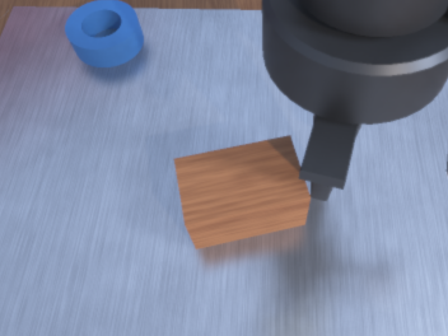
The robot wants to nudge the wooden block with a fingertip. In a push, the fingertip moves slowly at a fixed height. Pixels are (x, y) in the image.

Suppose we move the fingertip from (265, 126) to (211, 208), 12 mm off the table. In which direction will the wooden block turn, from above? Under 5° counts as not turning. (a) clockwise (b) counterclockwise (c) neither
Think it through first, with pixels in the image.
In the image, it goes mostly down.
The center of mass is at (242, 193). Projected to the push's height, it's at (243, 198).
The push's line passes left of the center of mass.
Pushing down, left of the center of mass, turns it counterclockwise.
Answer: b
